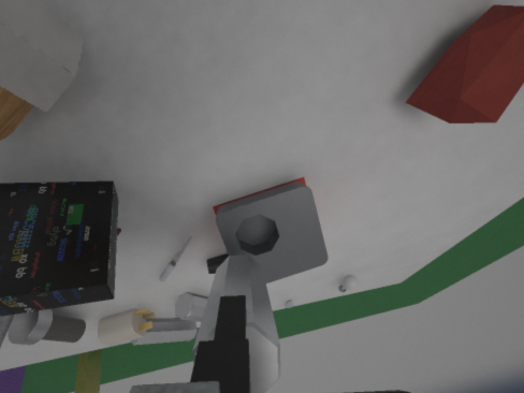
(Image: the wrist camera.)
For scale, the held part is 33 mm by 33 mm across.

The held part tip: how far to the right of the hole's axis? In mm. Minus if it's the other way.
-18.8

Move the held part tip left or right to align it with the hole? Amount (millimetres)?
Right, 18.8 mm

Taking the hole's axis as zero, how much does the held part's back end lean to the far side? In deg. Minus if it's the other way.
-10

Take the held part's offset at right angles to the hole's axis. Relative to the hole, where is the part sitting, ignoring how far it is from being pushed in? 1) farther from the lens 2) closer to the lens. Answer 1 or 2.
1

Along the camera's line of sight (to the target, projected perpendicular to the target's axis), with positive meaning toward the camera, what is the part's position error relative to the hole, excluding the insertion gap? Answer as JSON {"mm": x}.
{"mm": -17.0}
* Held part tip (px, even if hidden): (239, 276)
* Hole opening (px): (257, 235)
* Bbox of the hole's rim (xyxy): [236, 214, 278, 254]
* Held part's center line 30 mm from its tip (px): (239, 293)
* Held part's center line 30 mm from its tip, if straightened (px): (241, 300)
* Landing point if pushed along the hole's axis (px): (238, 257)
